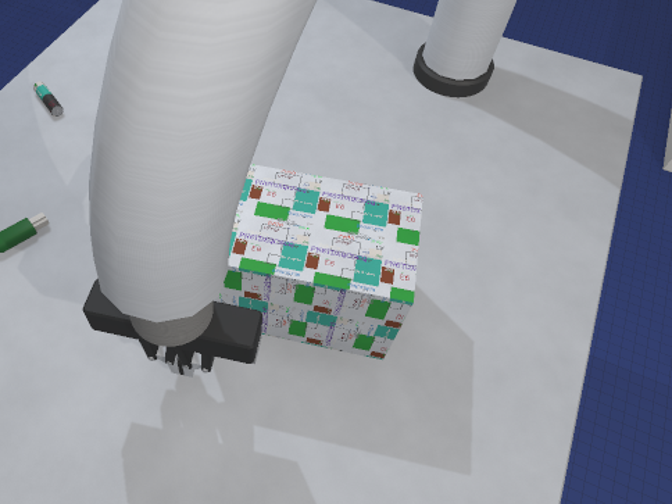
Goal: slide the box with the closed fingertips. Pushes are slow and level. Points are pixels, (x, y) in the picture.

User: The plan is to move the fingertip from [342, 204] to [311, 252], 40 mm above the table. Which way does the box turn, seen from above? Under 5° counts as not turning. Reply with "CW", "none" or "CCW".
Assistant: none
